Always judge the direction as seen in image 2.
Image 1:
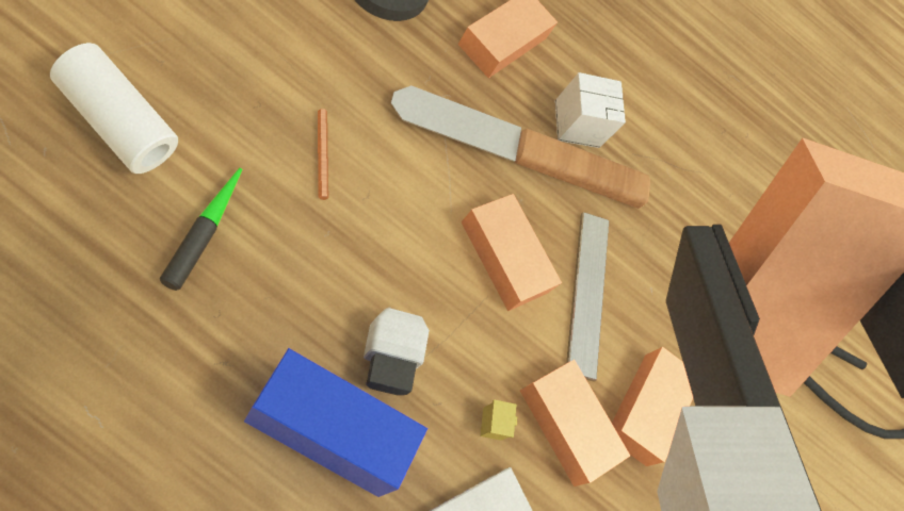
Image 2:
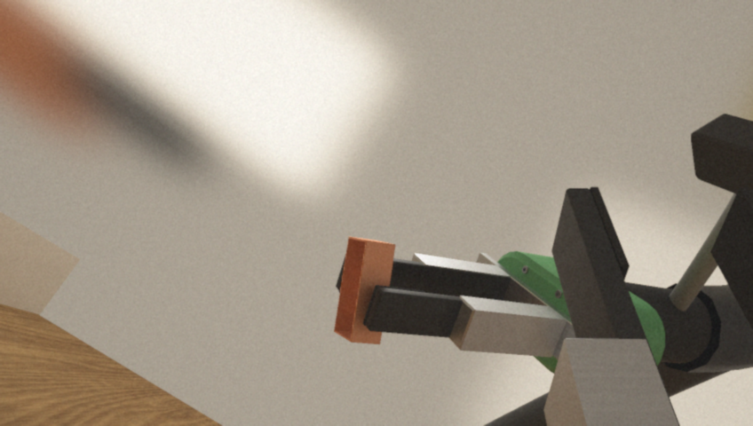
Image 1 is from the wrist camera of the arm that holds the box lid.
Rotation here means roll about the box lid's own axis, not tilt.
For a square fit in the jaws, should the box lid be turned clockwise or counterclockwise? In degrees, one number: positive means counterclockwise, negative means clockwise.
-18
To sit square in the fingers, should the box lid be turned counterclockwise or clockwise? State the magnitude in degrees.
Clockwise, 18°
